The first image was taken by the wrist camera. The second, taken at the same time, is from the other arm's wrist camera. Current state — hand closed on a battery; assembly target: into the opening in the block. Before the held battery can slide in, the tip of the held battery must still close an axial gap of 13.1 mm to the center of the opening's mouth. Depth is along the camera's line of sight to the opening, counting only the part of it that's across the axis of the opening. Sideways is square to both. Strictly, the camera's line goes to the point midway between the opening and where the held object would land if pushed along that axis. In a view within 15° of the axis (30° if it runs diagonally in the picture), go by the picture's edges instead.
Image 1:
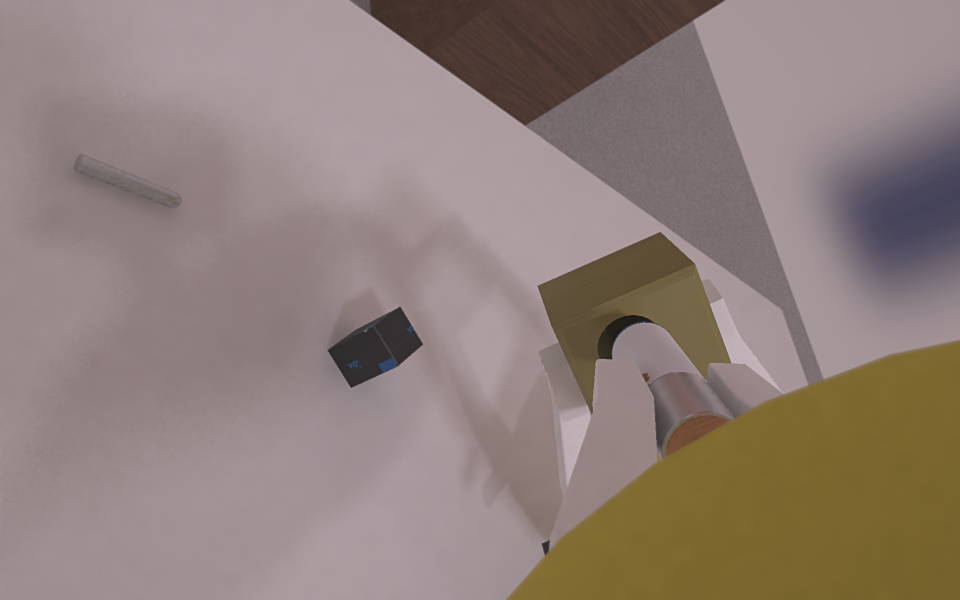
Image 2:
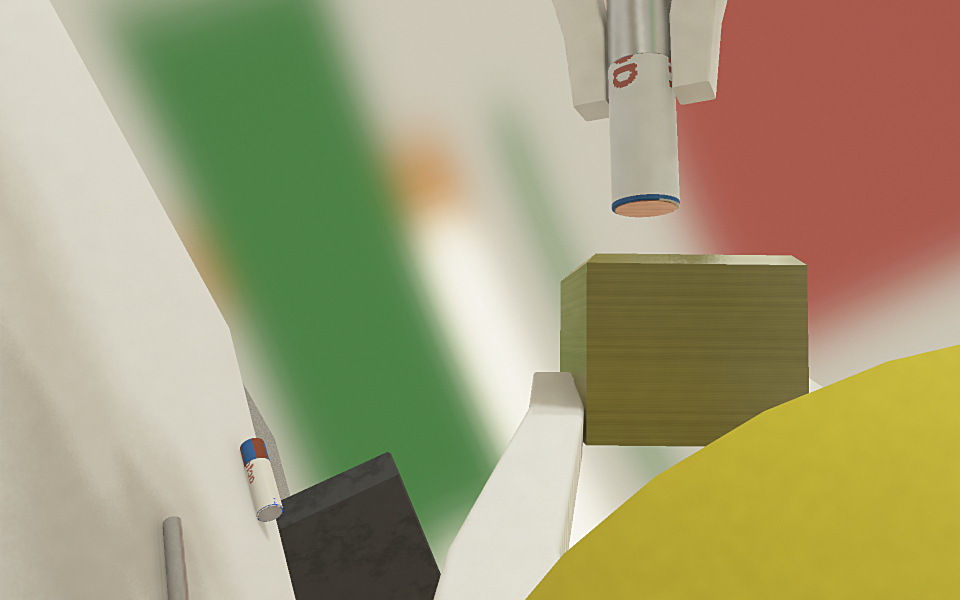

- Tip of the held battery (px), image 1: (642, 350)
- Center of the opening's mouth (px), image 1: (630, 346)
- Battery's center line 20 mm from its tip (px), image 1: (662, 383)
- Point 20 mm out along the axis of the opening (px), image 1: (651, 381)
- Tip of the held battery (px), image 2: (645, 209)
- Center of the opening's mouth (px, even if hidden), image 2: (644, 268)
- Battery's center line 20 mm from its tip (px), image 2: (642, 120)
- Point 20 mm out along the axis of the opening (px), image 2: (644, 172)
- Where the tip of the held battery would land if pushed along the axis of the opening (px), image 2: (645, 270)
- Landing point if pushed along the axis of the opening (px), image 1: (629, 329)
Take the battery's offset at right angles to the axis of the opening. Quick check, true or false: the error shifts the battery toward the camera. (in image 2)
False
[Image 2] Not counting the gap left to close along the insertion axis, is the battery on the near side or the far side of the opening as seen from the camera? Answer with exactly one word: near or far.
far
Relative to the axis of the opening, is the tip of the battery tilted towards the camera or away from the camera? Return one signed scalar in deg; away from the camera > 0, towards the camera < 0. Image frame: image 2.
-5
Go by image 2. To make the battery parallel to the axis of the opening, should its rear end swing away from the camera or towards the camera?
Towards
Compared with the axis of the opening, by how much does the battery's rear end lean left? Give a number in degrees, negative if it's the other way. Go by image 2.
+2
